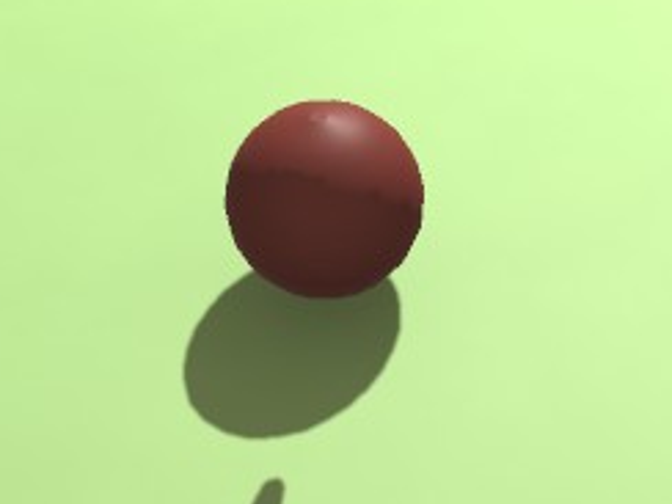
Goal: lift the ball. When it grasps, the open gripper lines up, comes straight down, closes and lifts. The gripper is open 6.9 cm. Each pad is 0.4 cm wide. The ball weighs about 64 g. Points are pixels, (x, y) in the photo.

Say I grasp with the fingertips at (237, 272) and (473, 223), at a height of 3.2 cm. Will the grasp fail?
Yes
